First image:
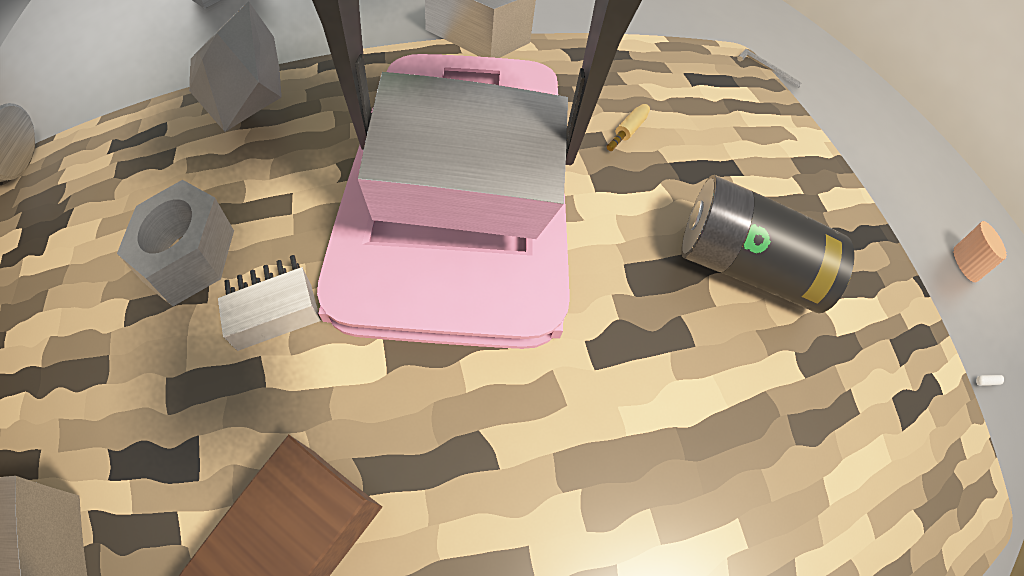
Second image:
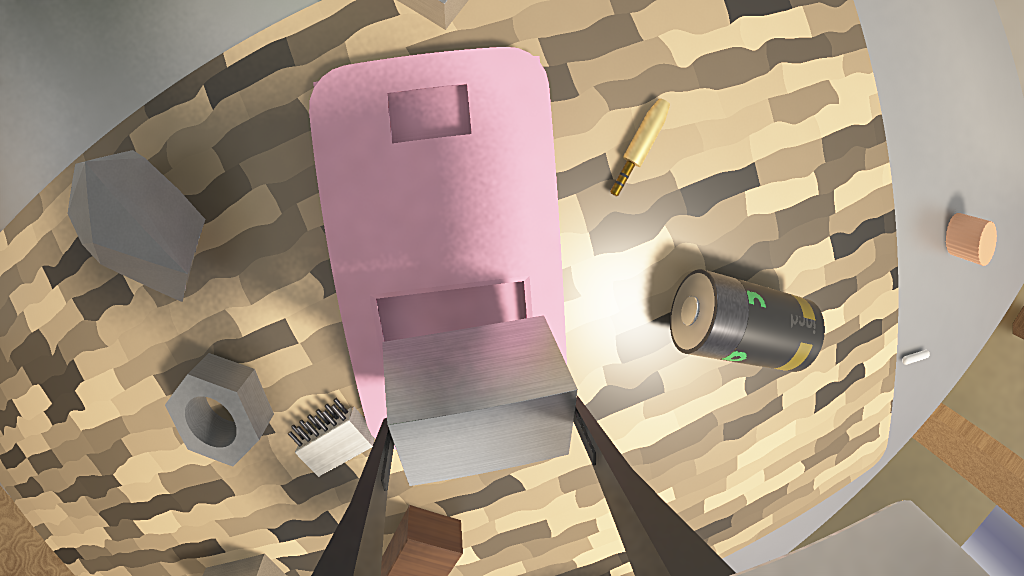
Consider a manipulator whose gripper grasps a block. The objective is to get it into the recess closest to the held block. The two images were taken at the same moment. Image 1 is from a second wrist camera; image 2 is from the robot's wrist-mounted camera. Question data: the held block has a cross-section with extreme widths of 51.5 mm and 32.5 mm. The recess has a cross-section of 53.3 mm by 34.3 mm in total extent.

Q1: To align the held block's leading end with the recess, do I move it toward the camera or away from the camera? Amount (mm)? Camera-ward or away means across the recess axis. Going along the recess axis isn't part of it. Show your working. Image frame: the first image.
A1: The first image: leading end at (460, 181), recess at (451, 205)
The second image: leading end at (468, 364), recess at (455, 335)
Let g be the gap along the axis, d the offset away from the first image's camera, and s the offset to the right in the first image
s ≈ 3.0 mm
In the first image it looks 7.7 mm out along the axis: 0.65 g + 0.76 d - 0.01 s = 7.7
In the second image it looks 10.0 mm out along the axis: 0.39 g - 0.9 d - 0.19 s = 10.0
Solving: g = 17.0 mm, d = -4.4 mm
So: Away, 4.4 mm

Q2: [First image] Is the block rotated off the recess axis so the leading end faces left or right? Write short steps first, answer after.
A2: Leading end at (460, 181)
30 mm back along its center line: (467, 136)
If it were straight, that would be at (461, 107)
The difference has a component of 6.5 px right
At about 3.75 px/mm, that's 6.5 / 3.75 = 1.7 mm
Its back end leans asin(1.7 / 30) = 3° that way, so its leading end points left
So: Left

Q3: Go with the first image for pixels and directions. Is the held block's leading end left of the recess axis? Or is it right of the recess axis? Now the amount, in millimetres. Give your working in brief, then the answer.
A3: Leading end at (460, 181), recess at (451, 205)
Gap along the axis ≈ 17.1 mm
Pushed straight in, it lands at (460, 214)
Its miss has a component of 8.6 px right
Scale that way ≈ 2.85 px/mm
Offset = 8.6 / 2.85 = 3.0 mm
So: Right, 3.0 mm

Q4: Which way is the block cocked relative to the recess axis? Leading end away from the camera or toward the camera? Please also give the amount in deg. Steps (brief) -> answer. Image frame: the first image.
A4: If it were straight, the block would be seen about 43° from end-on
It's seen about 23° from end-on
Its back end leans 43 - 23 = 20° toward the camera, so its leading end points away from the camera
So: Away, 20 deg
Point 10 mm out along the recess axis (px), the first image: (451, 186)
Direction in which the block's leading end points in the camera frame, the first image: [-0.17, 0.18, 0.97]
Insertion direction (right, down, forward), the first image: [-0.09, 0.50, 0.86]
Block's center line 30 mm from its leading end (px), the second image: (486, 436)
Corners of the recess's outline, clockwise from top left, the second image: (375, 299), (524, 281), (531, 367), (392, 384)
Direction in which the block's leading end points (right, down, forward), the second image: [-0.24, -0.58, 0.78]
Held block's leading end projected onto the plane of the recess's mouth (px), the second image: (466, 344)

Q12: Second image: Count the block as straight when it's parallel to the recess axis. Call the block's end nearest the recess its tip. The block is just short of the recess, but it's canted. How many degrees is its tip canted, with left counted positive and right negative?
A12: +7°

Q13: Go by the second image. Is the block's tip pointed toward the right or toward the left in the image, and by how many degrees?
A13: Toward the left, 7°

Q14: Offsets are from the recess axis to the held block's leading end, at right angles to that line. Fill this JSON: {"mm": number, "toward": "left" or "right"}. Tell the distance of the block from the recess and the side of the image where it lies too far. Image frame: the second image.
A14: {"mm": 3.7, "toward": "right"}

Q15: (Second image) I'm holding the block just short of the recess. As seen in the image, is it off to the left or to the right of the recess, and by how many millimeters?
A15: To the right, 3.7 mm

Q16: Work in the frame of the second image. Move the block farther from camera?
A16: No

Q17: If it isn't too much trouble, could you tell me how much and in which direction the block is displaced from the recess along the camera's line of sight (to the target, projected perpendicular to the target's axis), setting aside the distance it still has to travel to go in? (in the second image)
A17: 3.8 mm away from the camera
